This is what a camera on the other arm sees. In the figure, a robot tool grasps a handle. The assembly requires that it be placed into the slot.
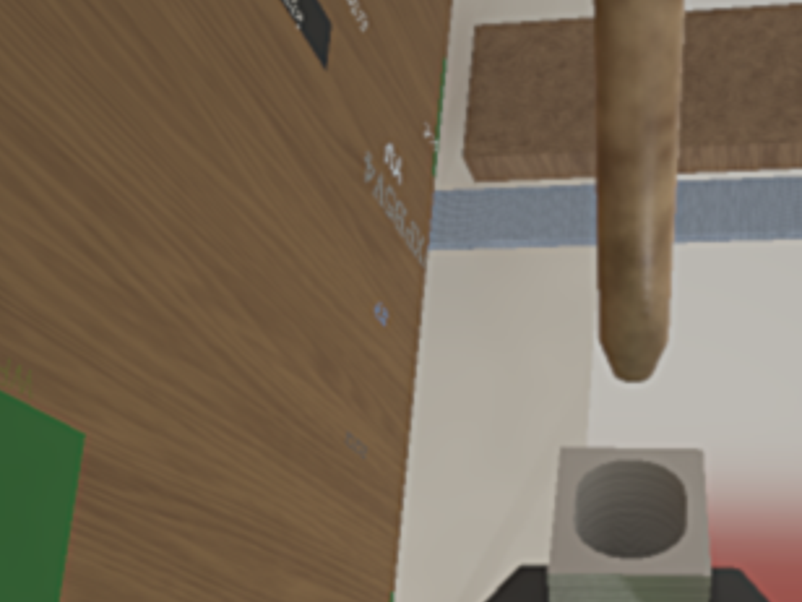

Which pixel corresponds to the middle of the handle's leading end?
(633, 364)

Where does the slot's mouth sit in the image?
(630, 506)

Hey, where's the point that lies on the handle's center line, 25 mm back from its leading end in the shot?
(637, 65)

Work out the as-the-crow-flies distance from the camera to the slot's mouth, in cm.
10.3 cm

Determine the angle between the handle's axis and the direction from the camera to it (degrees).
57°

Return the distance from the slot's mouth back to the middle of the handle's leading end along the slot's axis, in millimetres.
17.1 mm

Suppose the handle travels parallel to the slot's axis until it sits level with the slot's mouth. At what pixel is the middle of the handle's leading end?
(630, 506)

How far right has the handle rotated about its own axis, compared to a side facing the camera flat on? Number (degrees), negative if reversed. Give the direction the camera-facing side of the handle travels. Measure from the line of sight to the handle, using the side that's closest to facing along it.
0

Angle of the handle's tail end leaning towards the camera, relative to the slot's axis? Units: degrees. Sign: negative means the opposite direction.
0

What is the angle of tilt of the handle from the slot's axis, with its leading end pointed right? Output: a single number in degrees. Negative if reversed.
0

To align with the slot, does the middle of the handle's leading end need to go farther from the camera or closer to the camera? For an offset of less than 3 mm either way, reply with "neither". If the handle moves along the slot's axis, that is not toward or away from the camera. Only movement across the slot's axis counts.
neither
